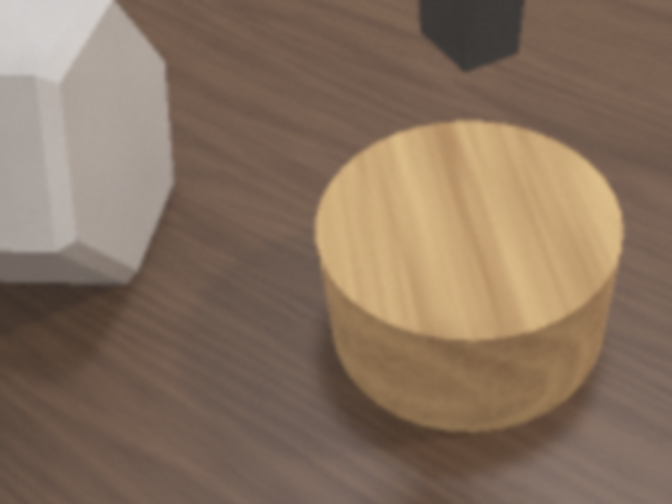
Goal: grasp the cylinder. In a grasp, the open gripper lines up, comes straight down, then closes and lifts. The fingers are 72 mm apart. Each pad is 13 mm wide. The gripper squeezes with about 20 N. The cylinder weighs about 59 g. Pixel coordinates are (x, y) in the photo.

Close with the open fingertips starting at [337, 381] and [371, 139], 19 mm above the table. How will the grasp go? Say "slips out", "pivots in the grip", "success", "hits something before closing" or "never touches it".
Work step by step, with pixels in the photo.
Way in: clear.
The fingers overlap it by 12 mm from their tips.
They meet a corner or a slope.
That's too steep for friction to hold.
Answer: slips out
